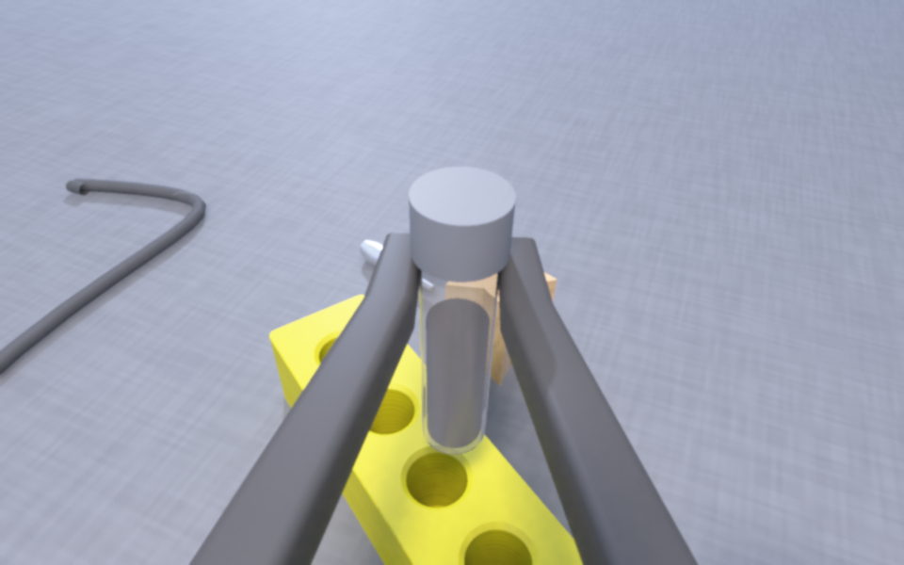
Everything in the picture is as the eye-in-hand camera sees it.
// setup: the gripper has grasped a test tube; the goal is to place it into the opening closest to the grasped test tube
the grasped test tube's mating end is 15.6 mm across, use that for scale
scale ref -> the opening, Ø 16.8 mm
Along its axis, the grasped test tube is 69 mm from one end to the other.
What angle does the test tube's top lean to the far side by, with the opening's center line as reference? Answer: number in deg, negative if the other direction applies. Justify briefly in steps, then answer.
Leading end at [453, 429]
50 mm back along its center line: [459, 275]
If it were straight, that would be at [459, 275]
The difference has a component of 0.0 px to the far side
At about 3.34 px/mm, that's 0.0 / 3.34 = 0.0 mm
Its top leans asin(0.0 / 50) = 0° that way
So: 0

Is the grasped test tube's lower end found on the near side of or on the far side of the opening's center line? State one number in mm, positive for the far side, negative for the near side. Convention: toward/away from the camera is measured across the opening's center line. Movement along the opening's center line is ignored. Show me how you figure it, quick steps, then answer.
Leading end at [453, 429], opening at [436, 476]
Gap along the axis ≈ 21.4 mm
Pushed straight in, it lands at [452, 476]
Its miss has a component of 0.2 px to the near side
Scale that way ≈ 3.31 px/mm
Offset = 0.2 / 3.31 = 0.1 mm
So: -0.1

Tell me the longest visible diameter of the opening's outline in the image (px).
62 px

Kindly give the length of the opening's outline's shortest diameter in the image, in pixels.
55 px

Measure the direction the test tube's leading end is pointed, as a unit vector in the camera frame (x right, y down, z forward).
[-0.02, 0.75, 0.66]

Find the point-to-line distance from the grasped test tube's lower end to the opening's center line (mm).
4.1 mm
